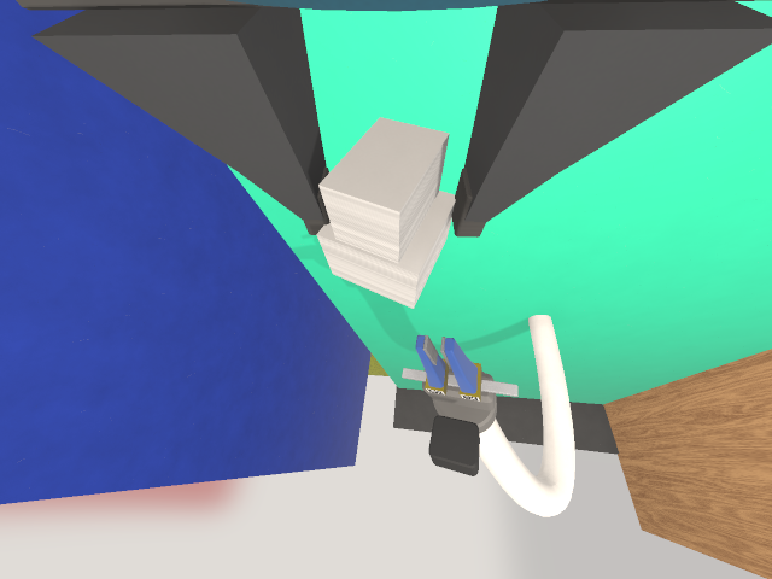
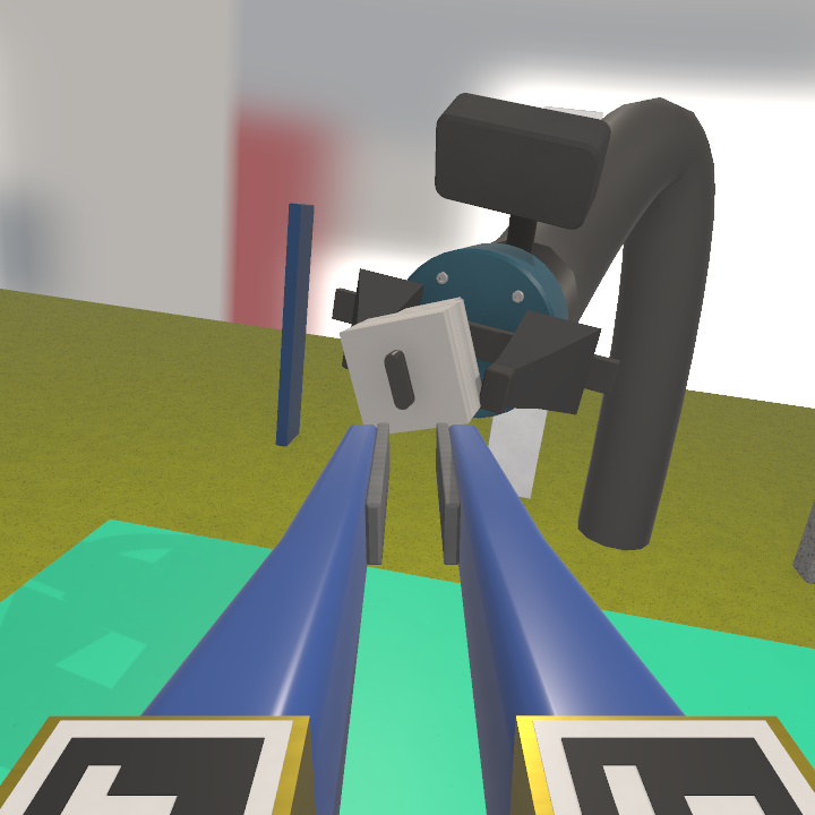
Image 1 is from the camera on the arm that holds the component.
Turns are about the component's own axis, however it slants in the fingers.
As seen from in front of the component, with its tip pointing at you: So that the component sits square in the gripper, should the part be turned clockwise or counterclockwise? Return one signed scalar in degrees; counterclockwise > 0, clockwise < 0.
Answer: -25
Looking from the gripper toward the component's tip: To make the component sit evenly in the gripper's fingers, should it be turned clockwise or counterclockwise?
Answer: Counterclockwise
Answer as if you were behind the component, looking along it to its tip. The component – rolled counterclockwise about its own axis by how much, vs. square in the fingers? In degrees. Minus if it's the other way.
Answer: -25
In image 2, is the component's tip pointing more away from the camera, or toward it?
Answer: Toward
